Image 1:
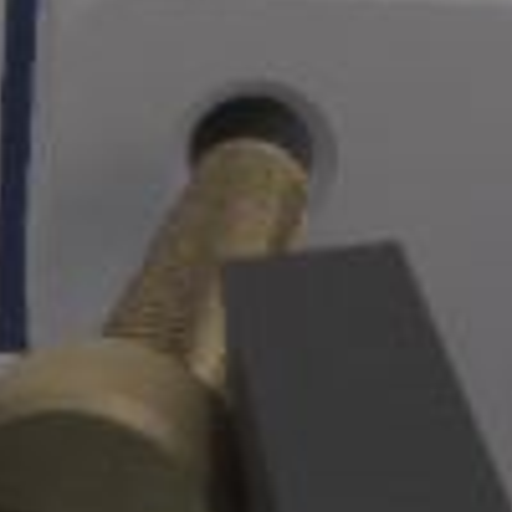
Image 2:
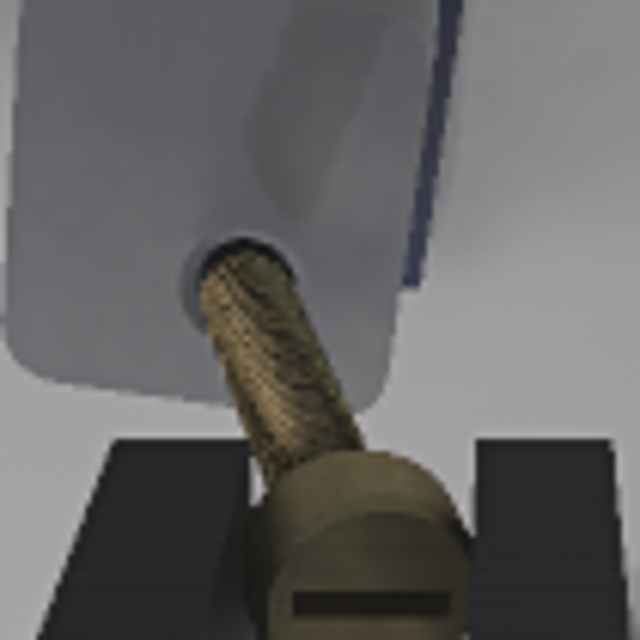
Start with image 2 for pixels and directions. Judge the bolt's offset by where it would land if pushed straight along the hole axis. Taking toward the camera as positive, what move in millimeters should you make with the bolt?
-1.2 mm

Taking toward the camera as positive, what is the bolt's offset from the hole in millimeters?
1.2 mm

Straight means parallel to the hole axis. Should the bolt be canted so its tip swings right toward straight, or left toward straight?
Right

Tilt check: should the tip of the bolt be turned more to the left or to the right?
right

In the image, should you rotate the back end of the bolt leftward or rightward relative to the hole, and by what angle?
Leftward, 14.9°
